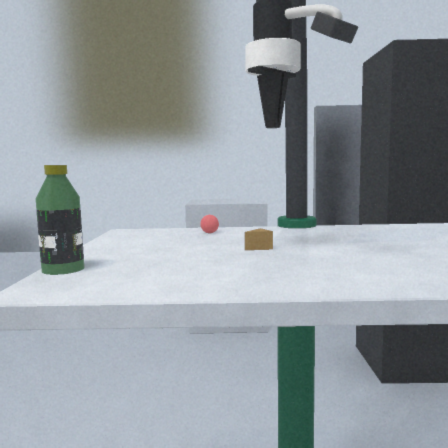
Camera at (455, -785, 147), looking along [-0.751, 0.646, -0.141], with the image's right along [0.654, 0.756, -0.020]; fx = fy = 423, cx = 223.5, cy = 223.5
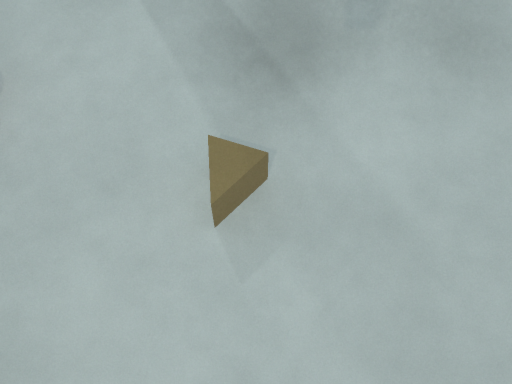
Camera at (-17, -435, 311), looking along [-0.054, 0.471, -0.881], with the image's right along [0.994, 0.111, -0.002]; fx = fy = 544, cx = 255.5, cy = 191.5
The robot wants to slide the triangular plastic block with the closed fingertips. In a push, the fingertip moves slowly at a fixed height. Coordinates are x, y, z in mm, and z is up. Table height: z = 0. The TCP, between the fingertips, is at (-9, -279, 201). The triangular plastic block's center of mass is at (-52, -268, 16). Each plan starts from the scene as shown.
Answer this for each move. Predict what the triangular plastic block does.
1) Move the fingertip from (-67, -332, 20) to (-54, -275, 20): It slides along with almost no turn.
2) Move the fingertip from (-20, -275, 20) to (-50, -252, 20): It slides, and turns counterclockwise by about 60° (seen from above).
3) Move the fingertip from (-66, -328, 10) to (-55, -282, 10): It slides along with almost no turn.
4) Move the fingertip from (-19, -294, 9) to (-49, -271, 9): It slides along with almost no turn.
